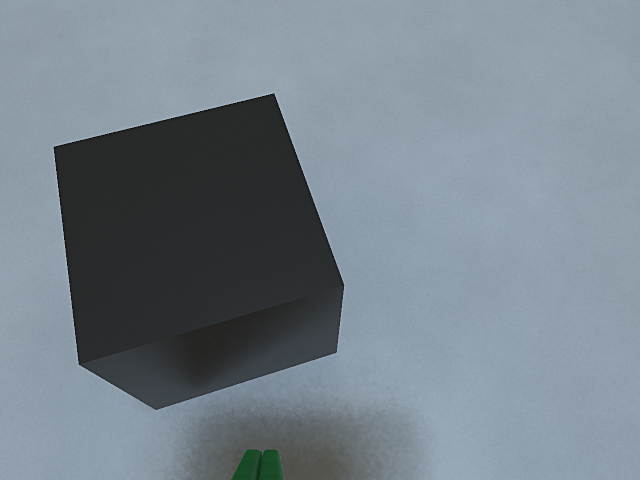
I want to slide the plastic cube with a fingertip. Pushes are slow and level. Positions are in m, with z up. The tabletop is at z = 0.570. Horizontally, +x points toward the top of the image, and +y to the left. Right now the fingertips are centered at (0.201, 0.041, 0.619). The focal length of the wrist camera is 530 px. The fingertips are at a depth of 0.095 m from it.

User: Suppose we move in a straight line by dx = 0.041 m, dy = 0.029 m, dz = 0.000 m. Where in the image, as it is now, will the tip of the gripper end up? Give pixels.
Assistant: (136, 262)

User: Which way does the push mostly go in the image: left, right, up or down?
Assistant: up

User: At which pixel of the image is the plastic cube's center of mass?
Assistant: (211, 261)

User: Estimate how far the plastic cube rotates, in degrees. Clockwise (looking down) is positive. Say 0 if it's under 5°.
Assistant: 25
